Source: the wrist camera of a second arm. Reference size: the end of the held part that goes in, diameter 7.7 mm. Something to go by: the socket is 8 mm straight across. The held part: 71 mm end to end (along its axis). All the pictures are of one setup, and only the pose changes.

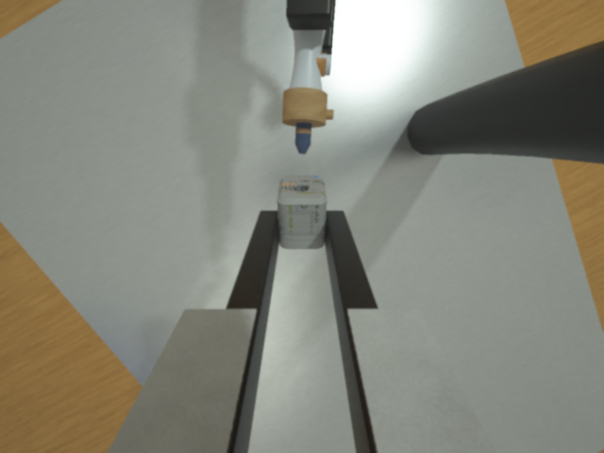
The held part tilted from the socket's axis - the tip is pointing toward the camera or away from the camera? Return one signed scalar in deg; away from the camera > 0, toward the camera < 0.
-25
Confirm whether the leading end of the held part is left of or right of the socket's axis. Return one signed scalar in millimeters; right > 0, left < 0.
0.5
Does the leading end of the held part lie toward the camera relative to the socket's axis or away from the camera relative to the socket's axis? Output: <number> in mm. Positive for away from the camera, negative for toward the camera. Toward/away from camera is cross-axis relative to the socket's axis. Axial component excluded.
4.1
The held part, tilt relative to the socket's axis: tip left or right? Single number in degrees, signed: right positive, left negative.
-3
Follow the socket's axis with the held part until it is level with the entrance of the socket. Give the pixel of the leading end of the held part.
(302,184)
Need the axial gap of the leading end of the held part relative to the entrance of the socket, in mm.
16.6 mm

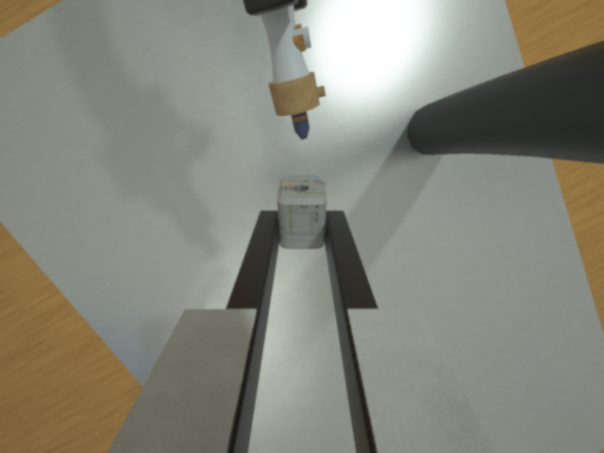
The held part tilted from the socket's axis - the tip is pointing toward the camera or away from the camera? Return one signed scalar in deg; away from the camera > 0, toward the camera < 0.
-1
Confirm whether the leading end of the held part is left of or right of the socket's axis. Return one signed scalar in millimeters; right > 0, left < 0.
1.4
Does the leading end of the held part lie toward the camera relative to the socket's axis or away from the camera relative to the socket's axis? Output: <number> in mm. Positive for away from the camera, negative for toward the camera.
10.5
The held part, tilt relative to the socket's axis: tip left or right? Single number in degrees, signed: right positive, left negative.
12
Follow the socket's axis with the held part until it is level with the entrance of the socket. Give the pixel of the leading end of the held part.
(303,178)
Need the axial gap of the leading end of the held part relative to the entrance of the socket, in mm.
22.1 mm

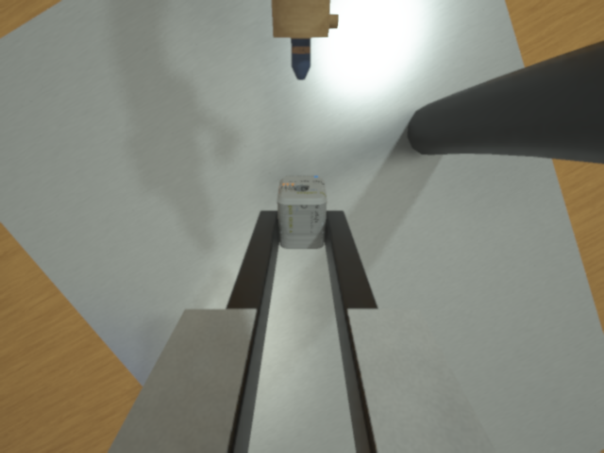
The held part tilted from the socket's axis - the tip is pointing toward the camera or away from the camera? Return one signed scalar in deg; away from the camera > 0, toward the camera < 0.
0
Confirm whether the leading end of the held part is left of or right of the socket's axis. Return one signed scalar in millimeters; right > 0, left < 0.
0.0
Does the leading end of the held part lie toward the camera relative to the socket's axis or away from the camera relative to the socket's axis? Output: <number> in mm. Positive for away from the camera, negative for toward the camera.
0.0
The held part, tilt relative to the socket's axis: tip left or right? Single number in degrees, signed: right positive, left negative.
0
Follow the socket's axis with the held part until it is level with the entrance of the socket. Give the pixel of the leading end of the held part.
(301,187)
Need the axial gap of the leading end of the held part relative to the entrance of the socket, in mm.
49.5 mm

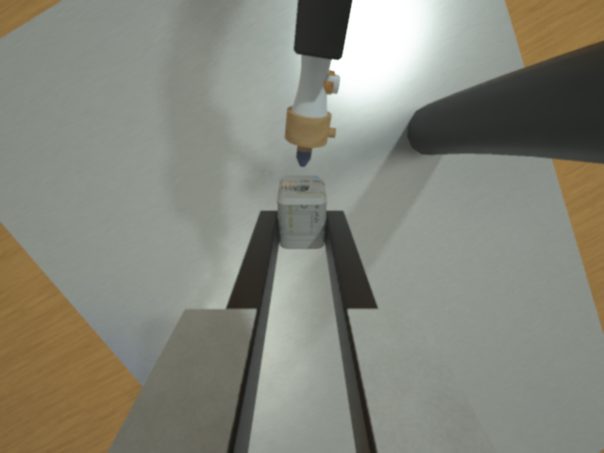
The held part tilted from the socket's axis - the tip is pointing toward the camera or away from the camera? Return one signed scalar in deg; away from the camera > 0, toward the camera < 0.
2
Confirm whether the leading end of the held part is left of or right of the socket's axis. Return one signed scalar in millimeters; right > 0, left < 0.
0.6
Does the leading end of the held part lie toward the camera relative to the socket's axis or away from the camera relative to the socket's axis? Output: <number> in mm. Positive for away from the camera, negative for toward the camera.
9.8
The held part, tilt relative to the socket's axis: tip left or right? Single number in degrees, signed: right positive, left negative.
-7
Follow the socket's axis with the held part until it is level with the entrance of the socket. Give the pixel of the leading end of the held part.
(302,179)
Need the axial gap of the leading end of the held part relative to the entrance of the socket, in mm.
8.0 mm

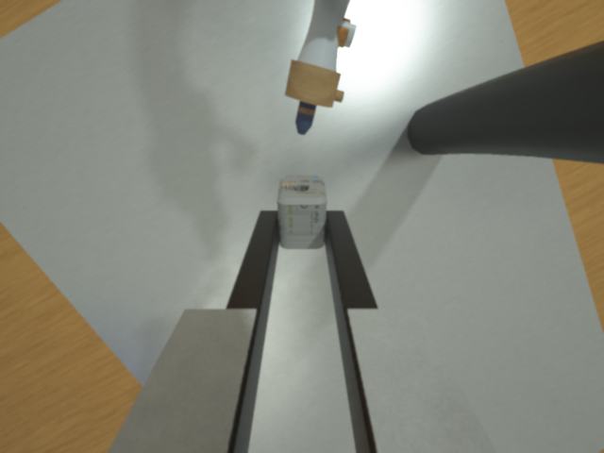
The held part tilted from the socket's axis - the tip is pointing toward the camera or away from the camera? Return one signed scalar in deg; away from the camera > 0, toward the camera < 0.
-6
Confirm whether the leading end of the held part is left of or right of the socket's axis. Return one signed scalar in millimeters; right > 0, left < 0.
0.0
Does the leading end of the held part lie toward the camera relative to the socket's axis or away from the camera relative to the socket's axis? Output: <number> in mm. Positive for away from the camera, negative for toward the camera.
-0.1
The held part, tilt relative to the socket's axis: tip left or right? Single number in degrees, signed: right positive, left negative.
-14
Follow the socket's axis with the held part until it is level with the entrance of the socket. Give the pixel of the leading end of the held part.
(301,187)
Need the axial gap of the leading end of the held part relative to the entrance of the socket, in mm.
27.4 mm

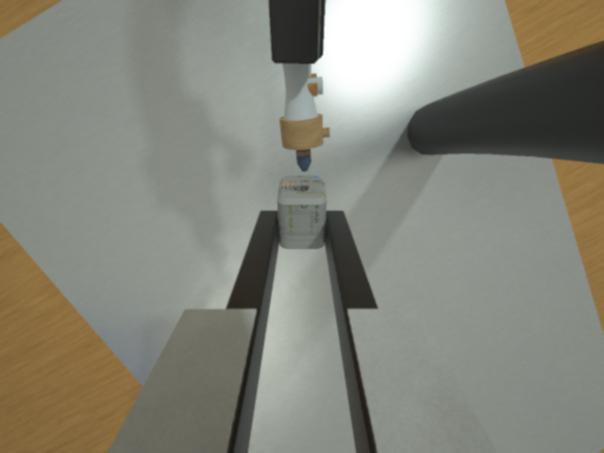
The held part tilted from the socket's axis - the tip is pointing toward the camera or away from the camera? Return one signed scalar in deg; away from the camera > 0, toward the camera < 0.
-4
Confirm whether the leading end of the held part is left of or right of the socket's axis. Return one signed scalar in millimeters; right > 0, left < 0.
1.8
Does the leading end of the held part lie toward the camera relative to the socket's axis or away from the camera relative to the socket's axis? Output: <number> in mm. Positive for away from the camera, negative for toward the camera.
11.2
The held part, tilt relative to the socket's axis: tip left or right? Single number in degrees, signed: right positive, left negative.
4
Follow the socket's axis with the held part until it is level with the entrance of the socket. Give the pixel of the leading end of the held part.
(304,178)
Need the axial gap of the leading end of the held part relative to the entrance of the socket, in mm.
4.6 mm
